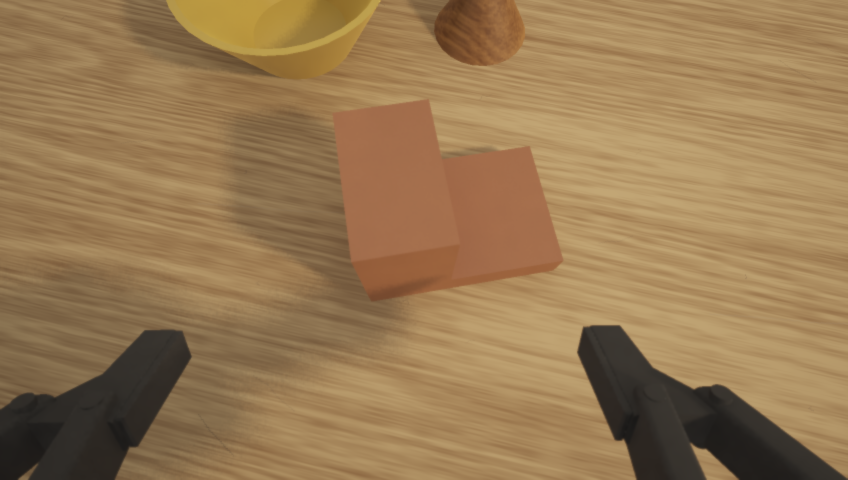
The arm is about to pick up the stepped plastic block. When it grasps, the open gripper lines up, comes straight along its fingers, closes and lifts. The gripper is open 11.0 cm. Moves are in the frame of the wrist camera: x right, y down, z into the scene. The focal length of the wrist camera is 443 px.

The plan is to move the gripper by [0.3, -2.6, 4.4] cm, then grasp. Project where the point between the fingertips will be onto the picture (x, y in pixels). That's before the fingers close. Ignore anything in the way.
[403, 247]

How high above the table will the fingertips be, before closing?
2.9 cm

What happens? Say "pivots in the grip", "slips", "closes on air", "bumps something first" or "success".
success
